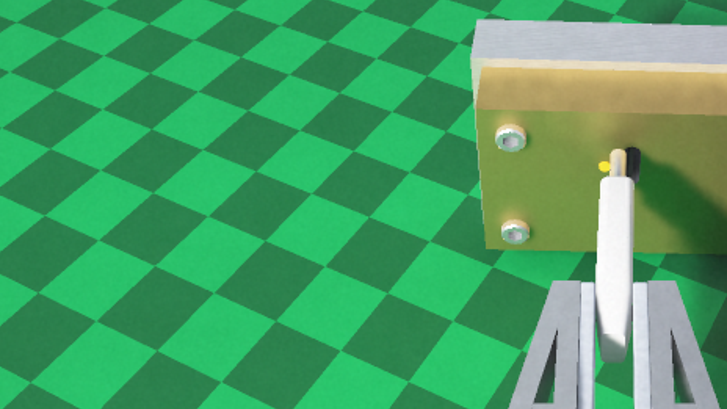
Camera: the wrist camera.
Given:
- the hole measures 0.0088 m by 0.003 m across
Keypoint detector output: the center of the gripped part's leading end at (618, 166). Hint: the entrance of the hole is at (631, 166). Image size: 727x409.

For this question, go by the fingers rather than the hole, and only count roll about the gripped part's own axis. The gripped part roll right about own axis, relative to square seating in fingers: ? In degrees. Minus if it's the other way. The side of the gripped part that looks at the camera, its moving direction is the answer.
0

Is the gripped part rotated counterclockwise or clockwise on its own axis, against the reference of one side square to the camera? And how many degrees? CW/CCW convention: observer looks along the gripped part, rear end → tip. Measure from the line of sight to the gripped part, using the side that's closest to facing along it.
counterclockwise, 1°

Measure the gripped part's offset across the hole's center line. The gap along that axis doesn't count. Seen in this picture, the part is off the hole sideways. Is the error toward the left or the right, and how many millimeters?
Toward the left, 2.1 mm

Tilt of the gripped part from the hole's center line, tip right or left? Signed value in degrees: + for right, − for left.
1

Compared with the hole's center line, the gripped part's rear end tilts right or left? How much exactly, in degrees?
left, 1°

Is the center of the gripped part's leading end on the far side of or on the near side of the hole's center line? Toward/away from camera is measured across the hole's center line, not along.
near side

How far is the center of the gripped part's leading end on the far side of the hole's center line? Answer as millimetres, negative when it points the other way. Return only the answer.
-2.9

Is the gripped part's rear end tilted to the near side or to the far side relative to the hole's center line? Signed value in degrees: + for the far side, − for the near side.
1

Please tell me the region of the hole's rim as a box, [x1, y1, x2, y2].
[621, 147, 641, 184]

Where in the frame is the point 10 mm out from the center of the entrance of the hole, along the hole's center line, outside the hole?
(631, 210)

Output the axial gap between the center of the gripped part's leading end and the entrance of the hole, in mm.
3.0 mm

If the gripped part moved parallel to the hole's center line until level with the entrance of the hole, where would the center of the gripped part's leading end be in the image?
(618, 153)

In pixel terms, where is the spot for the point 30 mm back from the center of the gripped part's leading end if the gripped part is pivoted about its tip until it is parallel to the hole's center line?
(619, 317)

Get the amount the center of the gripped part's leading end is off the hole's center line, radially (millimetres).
3.6 mm
